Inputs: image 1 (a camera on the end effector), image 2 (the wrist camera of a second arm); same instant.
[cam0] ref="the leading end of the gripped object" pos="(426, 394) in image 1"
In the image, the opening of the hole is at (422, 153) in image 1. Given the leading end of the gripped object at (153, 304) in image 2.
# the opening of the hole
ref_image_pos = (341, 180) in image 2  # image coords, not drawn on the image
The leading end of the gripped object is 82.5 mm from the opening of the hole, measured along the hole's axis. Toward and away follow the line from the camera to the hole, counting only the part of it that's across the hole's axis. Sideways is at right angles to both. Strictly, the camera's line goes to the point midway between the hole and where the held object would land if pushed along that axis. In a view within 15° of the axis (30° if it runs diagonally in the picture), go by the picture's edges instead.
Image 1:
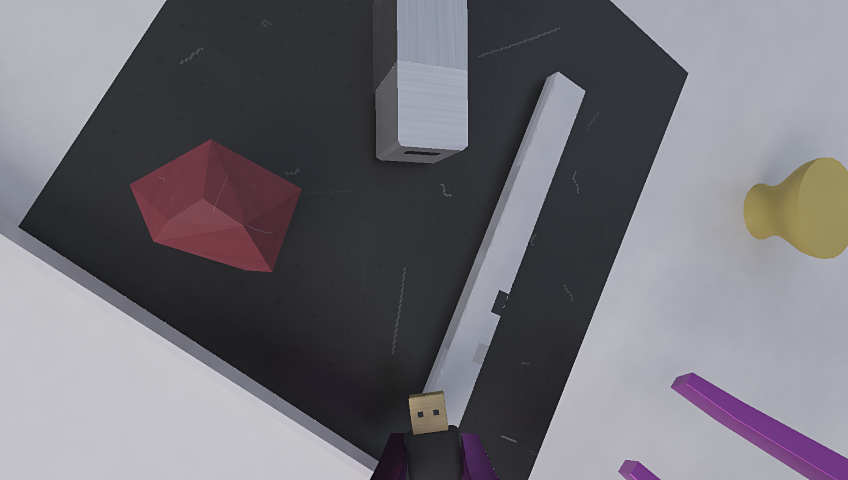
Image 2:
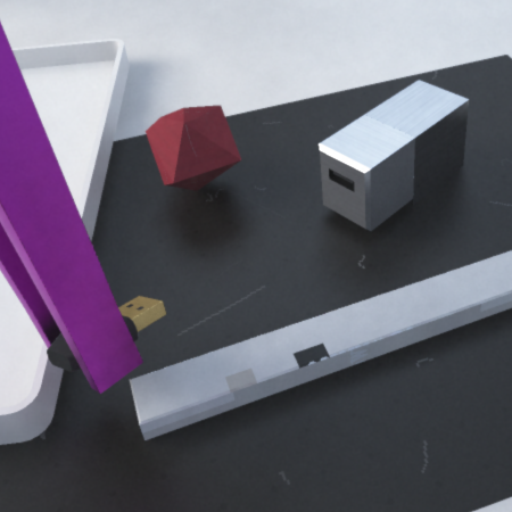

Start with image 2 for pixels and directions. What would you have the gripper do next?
Tilt the gripped object's rear end 4 degrees toward the bottom of the picture and 10 degrees away from the viewer, pivoting on its tip. Turn it 22 degrees clockwise, as seen from its rear end. Shift the gripped object 1.7 mm toward the bottom of the picture and 1.8 mm away from the viewer. Then push it straight in.
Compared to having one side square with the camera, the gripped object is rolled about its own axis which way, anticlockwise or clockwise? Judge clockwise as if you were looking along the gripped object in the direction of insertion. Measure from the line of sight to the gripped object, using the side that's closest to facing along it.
clockwise
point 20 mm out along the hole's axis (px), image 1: (422, 211)
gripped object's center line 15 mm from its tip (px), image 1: (432, 440)
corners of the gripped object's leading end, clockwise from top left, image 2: (139, 295), (162, 300), (167, 314), (143, 308)
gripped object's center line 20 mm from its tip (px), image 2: (95, 338)
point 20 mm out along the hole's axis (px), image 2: (302, 207)
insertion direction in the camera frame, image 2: [0.69, -0.47, 0.55]
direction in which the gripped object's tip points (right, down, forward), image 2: [0.64, -0.35, 0.69]
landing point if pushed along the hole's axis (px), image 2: (341, 174)
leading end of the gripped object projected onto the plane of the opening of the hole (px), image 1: (424, 151)
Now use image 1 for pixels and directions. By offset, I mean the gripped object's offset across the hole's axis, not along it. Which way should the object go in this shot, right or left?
It should go left.
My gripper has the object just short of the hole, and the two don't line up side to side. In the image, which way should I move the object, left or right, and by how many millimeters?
Left, 0.8 mm
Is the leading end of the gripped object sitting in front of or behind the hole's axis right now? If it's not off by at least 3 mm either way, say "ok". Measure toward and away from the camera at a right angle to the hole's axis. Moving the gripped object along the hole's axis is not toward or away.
ok
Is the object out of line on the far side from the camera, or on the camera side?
On the camera side, 2.3 mm.
